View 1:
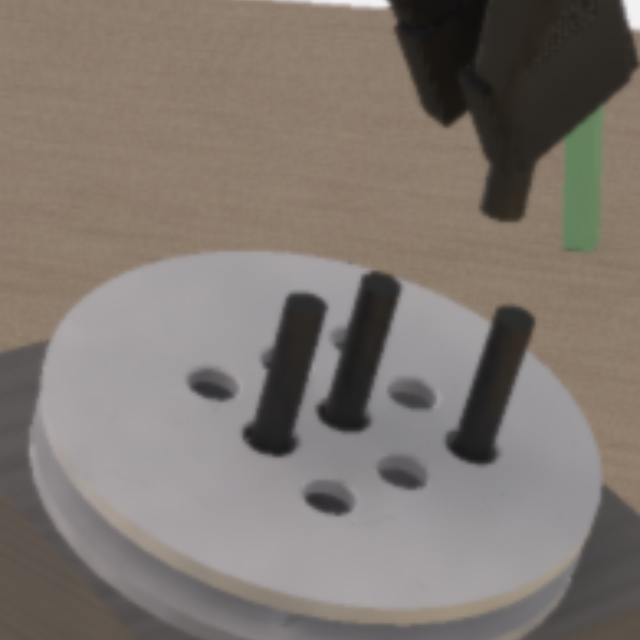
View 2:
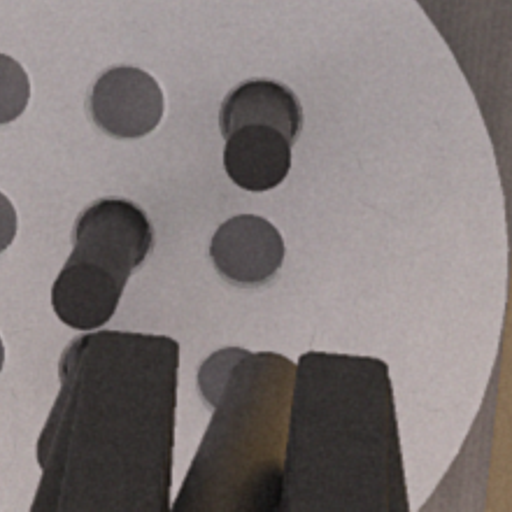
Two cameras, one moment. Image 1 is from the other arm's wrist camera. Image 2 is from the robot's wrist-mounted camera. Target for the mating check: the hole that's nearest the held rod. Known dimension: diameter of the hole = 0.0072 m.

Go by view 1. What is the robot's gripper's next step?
Tilt the held rod's tail end 4.3° right and 3.6° closer to the camera, pivoting on its tip. Shift the held rod 2 mm left and 1 mm farther from the camera. Then guide it straight in.
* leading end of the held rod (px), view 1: (501, 211)
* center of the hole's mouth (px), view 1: (403, 469)
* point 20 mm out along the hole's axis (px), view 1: (440, 351)
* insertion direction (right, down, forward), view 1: [-0.23, 0.80, 0.55]
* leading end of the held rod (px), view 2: (267, 391)
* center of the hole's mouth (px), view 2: (247, 252)
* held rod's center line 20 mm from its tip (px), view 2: (229, 499)
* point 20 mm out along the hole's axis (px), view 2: (241, 307)
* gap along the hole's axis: 43 mm
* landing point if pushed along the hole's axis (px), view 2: (271, 249)
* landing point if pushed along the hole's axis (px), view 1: (417, 478)
